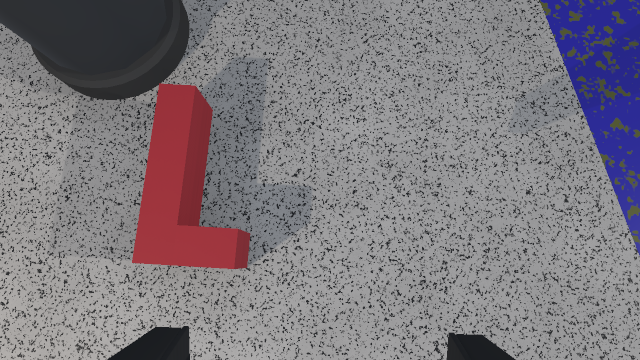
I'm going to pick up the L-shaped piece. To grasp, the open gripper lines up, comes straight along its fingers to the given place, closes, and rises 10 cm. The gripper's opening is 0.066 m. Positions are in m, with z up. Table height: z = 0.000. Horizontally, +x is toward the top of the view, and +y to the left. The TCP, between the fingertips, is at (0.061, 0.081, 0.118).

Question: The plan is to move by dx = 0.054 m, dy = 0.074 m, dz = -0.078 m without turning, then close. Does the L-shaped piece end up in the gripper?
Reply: No.
